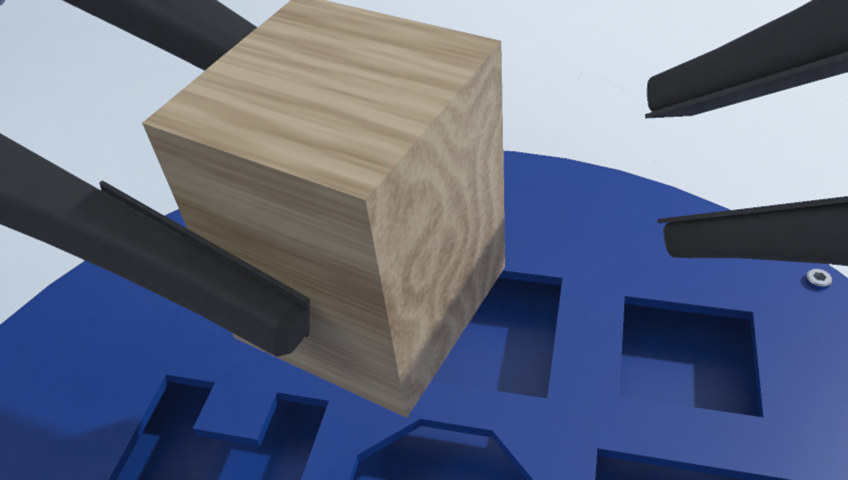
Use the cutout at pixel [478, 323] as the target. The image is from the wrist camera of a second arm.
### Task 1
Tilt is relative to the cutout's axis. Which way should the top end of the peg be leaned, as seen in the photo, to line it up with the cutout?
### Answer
Right

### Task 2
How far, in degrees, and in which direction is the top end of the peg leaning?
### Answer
2° to the left

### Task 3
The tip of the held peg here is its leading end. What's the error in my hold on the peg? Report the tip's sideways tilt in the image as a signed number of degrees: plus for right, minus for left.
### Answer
2°

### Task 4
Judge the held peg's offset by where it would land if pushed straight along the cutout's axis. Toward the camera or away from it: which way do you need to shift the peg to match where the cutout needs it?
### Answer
Away

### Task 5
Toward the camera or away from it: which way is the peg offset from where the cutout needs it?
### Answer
Toward

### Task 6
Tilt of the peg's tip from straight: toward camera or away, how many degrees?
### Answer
Away, 2°

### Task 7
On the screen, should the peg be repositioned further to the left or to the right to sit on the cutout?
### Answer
It should be repositioned further to the right.

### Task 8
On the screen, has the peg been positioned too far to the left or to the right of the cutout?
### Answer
It has been positioned too far to the left.

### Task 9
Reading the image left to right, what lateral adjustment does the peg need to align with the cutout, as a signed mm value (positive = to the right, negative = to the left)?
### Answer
+22.1 mm

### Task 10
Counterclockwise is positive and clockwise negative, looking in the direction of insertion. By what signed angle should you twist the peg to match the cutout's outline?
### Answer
+18°

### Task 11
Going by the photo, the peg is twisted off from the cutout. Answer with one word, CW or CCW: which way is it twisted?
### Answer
CW

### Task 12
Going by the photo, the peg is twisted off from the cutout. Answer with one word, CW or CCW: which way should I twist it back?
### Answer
CCW
